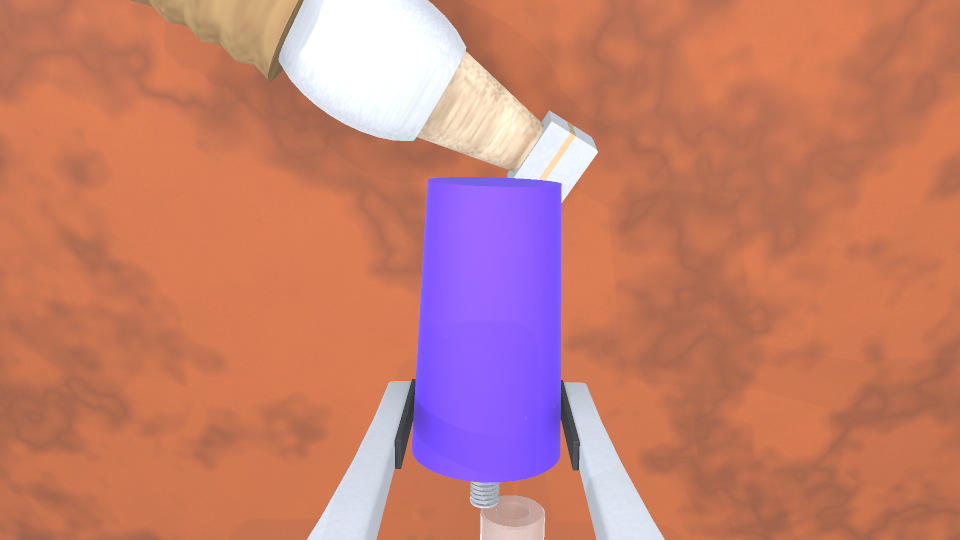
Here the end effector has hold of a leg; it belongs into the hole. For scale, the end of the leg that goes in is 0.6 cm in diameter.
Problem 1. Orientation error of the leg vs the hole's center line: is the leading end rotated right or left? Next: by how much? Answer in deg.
left, 1°

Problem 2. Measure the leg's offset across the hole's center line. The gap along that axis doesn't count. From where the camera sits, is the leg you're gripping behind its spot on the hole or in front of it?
Behind

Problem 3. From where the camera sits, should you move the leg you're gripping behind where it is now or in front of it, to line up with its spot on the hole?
In front

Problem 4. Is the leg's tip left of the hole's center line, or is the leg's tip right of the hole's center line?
left

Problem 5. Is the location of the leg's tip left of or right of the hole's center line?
left

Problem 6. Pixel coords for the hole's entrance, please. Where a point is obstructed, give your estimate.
[512, 510]

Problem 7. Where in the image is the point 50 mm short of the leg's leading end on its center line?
[492, 257]

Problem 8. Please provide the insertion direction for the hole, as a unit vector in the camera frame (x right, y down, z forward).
[-0.01, 0.98, 0.20]

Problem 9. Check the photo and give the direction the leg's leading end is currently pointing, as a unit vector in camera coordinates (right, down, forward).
[-0.03, 0.98, 0.19]

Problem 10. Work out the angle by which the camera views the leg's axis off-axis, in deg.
62°

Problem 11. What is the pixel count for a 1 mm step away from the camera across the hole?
2.6

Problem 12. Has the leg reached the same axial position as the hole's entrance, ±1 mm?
yes

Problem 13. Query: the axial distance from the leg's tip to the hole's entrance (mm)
0.2 mm

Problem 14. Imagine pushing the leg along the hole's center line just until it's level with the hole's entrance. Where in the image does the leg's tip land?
[484, 502]

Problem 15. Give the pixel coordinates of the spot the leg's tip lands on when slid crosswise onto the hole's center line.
[512, 509]

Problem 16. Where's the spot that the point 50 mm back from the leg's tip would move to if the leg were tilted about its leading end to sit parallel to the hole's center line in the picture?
[488, 258]
